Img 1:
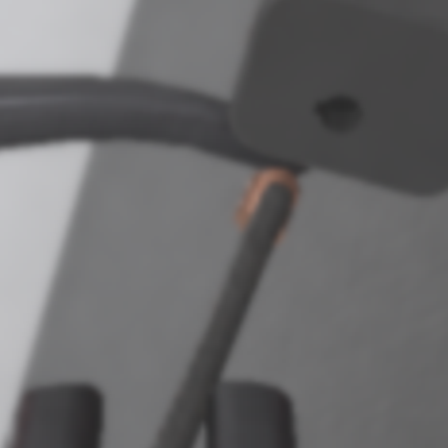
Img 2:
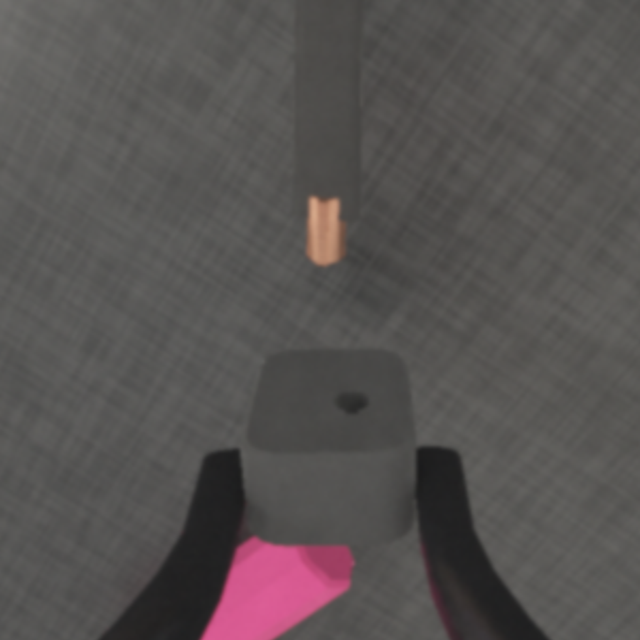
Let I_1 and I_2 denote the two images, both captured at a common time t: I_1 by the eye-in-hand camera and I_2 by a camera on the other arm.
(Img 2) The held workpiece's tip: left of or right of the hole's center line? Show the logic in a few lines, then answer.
Tip at (325, 254), hole at (352, 401)
Gap along the axis ≈ 27.4 mm
Pushed straight in, it lands at (332, 428)
Its miss has a component of 20.0 px left
Scale that way ≈ 6.56 px/mm
Offset = 20.0 / 6.56 = 3.0 mm
Answer: left
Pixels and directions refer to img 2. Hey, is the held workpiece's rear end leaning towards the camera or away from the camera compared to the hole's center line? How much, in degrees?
towards, 8 degrees
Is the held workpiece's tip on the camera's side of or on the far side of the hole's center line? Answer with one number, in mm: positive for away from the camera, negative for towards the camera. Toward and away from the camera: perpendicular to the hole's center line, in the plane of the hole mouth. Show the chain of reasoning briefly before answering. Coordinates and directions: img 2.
Img 2: tip at (325, 254), hole at (352, 401)
Img 1: tip at (279, 187), hole at (340, 114)
Let g be the gap along the axis, d the offset away from img 2's camera, and s the offset to the right in img 2
s ≈ -3.0 mm
In img 2 it looks 19.5 mm out along the axis: 0.85 g + 0.52 d + 0.01 s = 19.5
In img 1 it looks -6.5 mm across the axis (right is positive): 0.98 d - 0.22 s = -6.5
Solving: g = 27.4 mm, d = -7.3 mm
Answer: -7.3
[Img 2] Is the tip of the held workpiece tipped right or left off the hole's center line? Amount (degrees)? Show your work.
Tip at (325, 254)
30 mm back along its center line: (329, 19)
If it were straight, that would be at (316, 14)
The difference has a component of 13.2 px right
At about 8.72 px/mm, that's 13.2 / 8.72 = 1.5 mm
Its rear end leans asin(1.5 / 30) = 3° that way, so its tip points left
Answer: left, 3 degrees
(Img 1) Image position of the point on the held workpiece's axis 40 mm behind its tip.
(184, 416)
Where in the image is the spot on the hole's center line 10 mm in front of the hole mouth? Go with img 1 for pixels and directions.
(338, 151)
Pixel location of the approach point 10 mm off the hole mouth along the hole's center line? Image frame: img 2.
(350, 344)
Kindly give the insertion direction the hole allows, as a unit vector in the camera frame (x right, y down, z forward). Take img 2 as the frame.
[0.02, 0.91, 0.41]
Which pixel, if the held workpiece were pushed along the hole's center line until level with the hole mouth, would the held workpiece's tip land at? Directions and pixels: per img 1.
(292, 81)
